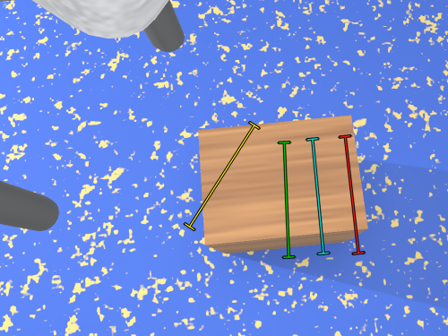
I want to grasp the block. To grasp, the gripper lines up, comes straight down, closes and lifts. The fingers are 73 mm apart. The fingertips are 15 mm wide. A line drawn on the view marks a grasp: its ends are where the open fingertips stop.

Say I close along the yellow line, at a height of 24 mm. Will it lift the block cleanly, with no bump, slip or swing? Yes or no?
No
